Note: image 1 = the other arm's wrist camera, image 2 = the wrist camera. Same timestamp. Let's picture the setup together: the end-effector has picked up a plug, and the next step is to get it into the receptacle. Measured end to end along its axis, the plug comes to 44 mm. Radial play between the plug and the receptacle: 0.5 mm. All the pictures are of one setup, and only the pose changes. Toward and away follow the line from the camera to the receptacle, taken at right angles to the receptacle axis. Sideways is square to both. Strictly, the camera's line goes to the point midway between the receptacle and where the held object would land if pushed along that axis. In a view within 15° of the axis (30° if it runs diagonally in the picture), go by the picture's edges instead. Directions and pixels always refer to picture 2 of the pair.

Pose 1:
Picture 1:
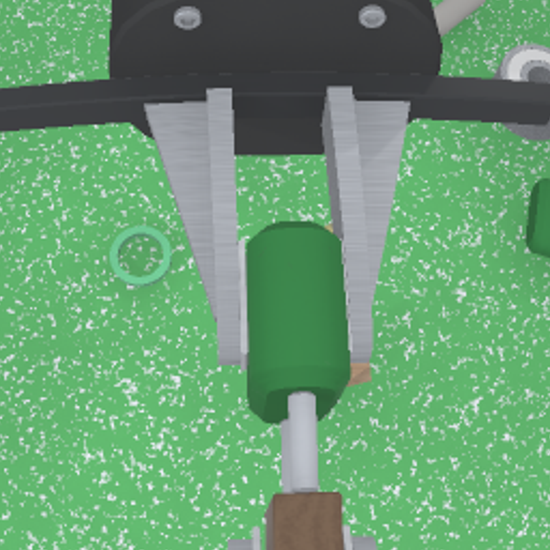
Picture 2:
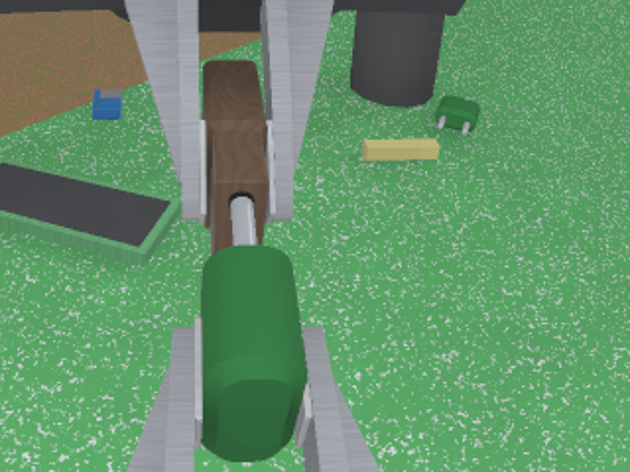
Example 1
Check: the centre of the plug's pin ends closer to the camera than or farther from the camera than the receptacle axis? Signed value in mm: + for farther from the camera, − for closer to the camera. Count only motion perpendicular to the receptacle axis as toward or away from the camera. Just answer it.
0.0

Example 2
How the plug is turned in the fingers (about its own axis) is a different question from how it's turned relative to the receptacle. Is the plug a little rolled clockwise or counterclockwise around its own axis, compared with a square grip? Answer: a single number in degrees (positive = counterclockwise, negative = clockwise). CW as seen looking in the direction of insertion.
0.0

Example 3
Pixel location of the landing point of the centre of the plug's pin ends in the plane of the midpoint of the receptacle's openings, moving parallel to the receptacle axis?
[238, 236]

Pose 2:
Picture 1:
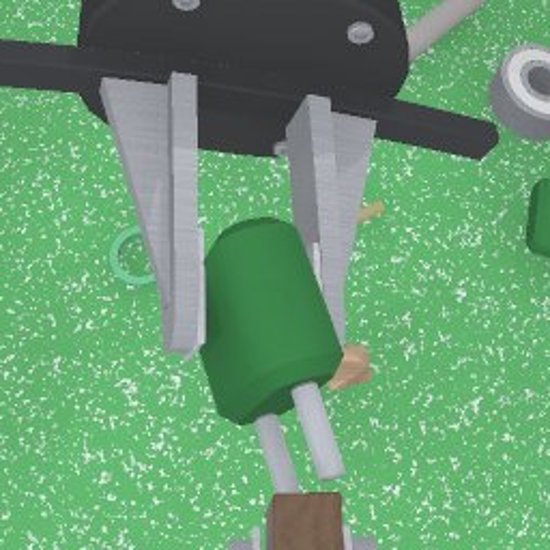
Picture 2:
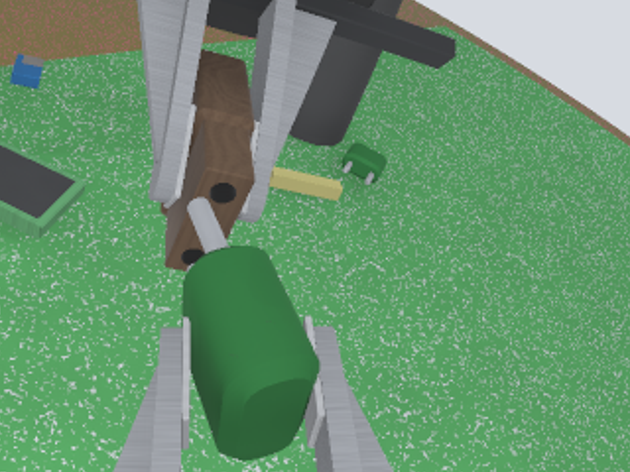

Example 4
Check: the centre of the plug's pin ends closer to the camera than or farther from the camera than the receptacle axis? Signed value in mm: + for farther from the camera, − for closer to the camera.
+0.6

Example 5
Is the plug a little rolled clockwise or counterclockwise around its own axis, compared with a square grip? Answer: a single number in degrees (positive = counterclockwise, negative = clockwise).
-0.4

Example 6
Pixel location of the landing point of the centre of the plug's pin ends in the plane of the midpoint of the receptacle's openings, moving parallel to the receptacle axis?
[196, 229]

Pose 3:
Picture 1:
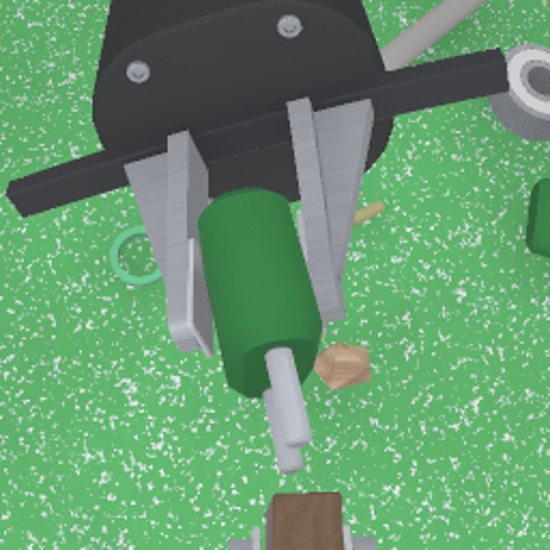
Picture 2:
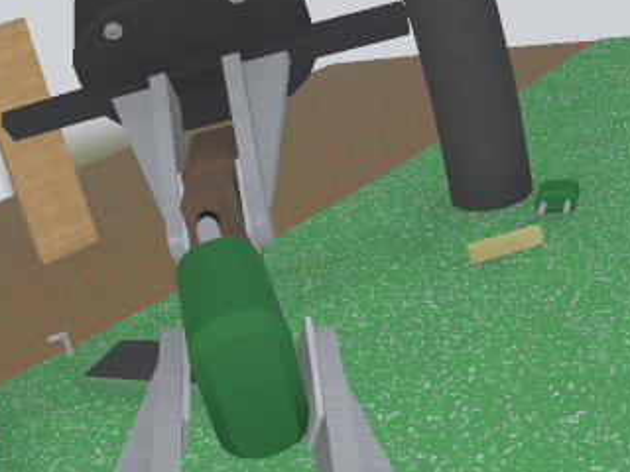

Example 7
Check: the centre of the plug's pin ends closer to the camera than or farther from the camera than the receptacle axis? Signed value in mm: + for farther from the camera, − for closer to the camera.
-2.7

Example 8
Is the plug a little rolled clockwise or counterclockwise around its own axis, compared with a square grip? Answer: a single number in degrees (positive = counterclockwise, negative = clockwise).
+16.3

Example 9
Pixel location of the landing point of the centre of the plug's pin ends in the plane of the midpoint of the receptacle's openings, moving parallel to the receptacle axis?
[219, 248]

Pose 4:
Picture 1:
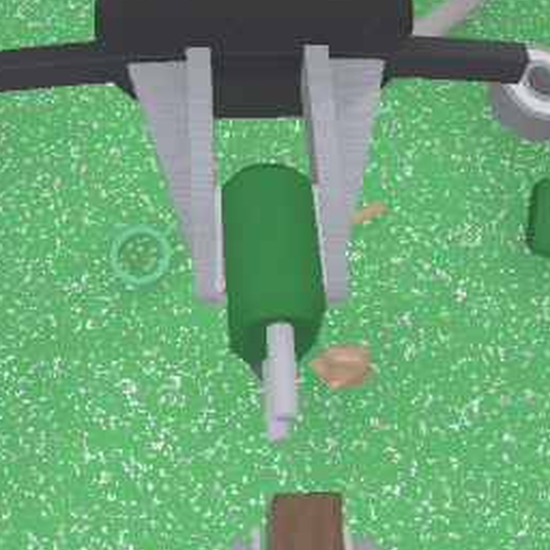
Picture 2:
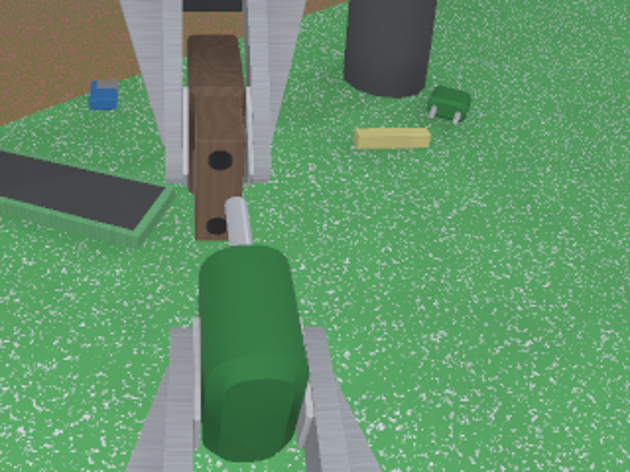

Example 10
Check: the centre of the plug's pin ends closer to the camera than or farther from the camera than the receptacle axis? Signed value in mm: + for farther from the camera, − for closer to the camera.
+1.2

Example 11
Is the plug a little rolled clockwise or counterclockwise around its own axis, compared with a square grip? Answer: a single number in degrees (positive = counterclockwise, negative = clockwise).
0.0

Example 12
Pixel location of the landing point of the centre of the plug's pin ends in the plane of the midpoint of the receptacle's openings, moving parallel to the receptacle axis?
[230, 198]

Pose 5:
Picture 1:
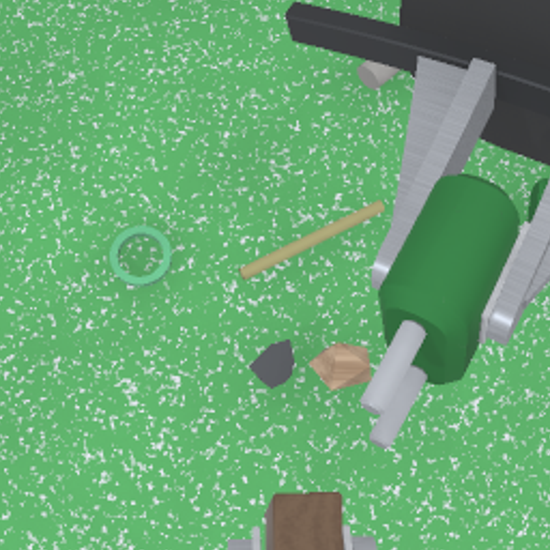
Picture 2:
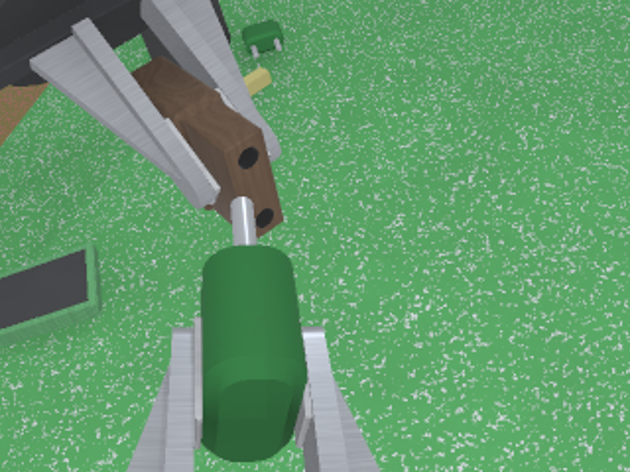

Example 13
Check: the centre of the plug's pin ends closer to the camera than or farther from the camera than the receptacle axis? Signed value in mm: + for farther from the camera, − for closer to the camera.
-7.9

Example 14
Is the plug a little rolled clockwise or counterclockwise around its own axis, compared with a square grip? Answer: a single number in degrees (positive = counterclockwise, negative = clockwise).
0.0

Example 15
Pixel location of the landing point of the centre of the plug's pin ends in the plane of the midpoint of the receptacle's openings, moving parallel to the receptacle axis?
[208, 209]

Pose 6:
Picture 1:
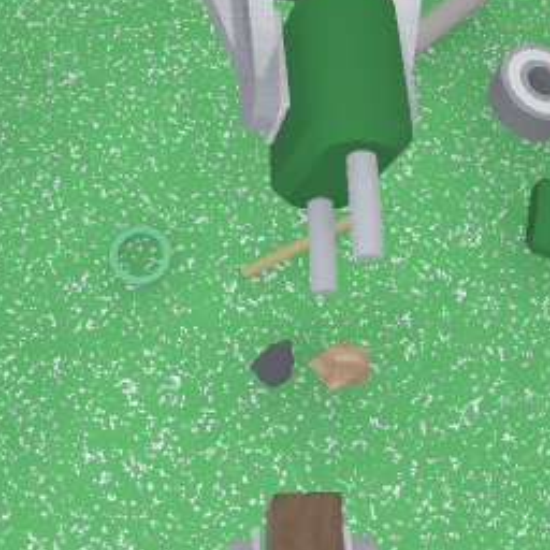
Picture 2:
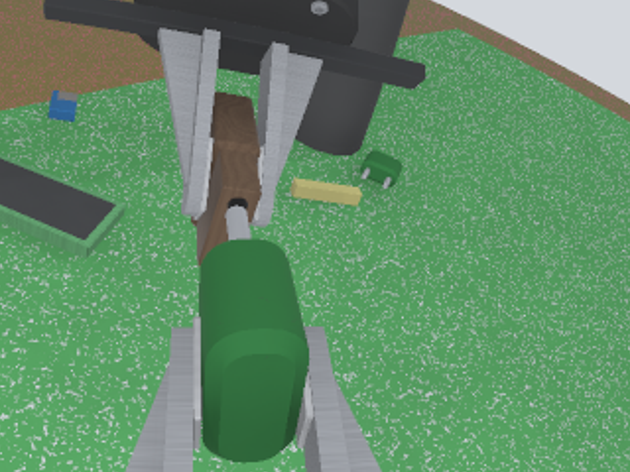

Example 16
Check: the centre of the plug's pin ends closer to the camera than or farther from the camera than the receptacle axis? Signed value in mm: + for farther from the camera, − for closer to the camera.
-22.8

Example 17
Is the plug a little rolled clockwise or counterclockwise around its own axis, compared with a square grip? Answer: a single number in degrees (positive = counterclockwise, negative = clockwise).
+0.1

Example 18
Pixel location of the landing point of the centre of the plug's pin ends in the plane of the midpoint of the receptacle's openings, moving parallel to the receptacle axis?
[226, 163]
